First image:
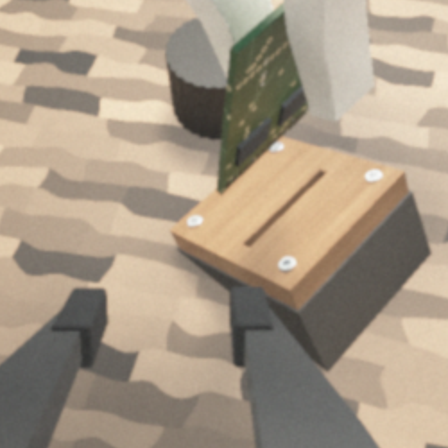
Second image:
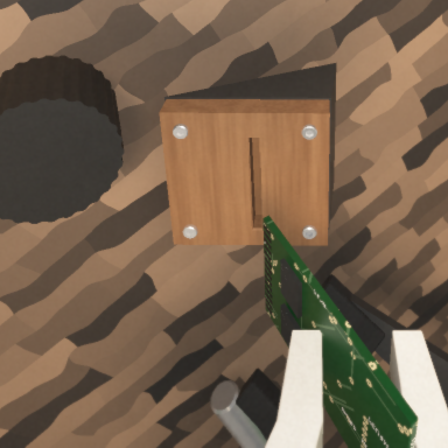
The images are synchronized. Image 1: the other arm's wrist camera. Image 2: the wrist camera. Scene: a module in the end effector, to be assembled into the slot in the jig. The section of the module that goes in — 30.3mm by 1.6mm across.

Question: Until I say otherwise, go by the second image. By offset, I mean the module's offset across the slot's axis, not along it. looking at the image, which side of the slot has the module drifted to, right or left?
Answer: right
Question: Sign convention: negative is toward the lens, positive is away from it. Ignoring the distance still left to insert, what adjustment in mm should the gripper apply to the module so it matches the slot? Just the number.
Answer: -4
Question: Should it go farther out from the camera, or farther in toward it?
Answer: Farther in toward the camera, 4 mm.
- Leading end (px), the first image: [262, 151]
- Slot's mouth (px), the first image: [285, 206]
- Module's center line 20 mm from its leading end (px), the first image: [272, 102]
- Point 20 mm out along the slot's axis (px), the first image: [262, 146]
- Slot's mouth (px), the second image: [255, 185]
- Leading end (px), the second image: [266, 263]
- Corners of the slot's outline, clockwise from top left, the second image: [248, 138], [258, 138], [262, 229], [253, 229]
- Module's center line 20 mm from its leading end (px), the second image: [311, 330]
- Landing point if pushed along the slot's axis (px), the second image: [274, 198]
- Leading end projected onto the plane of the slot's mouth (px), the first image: [288, 222]
